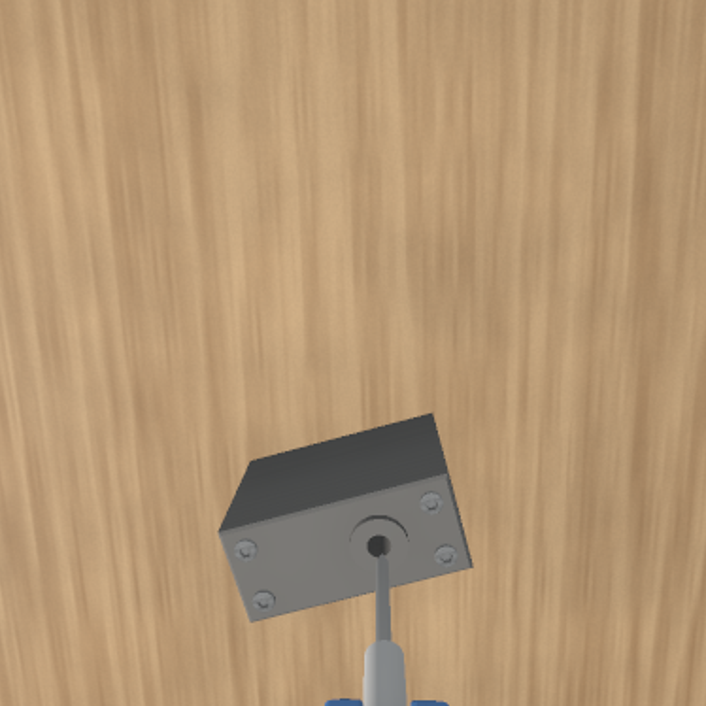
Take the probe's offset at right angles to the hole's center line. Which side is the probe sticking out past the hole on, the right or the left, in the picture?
right
